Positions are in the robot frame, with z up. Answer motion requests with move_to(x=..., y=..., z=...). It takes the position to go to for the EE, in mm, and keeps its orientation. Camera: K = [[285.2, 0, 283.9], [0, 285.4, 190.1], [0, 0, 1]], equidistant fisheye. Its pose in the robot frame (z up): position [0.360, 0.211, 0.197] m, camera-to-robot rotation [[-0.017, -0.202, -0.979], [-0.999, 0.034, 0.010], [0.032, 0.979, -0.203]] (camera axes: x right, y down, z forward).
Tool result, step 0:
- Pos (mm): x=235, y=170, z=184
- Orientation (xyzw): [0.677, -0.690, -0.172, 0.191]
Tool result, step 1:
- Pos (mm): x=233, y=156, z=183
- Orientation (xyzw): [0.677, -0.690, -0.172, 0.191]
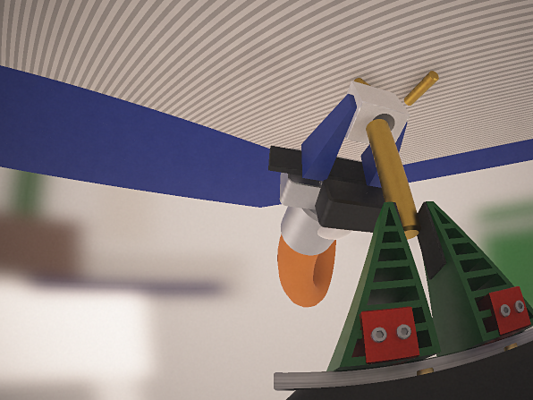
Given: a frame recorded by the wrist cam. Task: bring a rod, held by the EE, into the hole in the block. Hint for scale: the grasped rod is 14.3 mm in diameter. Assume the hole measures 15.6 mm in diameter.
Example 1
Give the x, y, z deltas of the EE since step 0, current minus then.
x=-2, y=-14, z=-1
